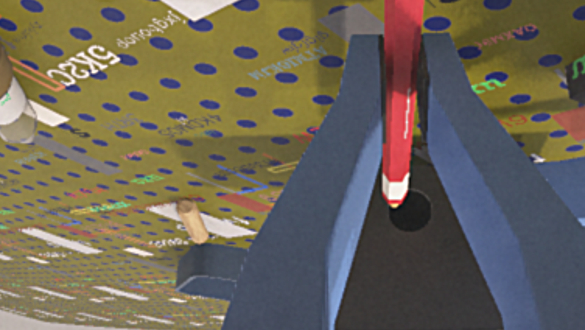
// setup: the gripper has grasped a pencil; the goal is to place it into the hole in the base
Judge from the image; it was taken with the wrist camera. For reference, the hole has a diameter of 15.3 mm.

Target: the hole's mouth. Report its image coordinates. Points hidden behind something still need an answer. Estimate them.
[409, 210]
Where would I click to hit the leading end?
[393, 207]
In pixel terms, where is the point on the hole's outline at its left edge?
[388, 210]
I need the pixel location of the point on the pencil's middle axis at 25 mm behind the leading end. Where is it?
[395, 177]
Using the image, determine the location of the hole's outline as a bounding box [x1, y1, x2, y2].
[388, 189, 431, 230]
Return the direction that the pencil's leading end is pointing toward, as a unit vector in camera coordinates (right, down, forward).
[0.01, 0.62, 0.79]
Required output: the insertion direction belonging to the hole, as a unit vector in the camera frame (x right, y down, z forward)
[0.05, 0.56, 0.83]
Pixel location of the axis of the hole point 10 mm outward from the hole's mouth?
[410, 201]
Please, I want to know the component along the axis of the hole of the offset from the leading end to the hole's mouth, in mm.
7.7
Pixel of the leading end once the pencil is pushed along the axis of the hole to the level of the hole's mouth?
[393, 213]
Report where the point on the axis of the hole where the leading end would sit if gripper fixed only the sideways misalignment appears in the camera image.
[410, 203]
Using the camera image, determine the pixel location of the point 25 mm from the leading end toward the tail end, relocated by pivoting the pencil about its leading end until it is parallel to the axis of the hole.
[392, 182]
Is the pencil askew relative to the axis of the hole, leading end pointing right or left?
left
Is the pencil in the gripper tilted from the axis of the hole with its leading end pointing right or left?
left
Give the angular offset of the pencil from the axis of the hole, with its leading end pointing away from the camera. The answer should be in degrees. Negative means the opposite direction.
-4
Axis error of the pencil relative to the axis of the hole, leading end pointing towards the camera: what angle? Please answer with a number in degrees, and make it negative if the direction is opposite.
4
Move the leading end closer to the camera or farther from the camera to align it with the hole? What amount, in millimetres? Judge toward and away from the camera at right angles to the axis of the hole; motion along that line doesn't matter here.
1.1 mm farther
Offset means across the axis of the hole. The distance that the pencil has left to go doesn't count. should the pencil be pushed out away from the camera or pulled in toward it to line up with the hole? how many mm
pushed out away from the camera, 1.1 mm
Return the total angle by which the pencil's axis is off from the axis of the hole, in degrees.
4
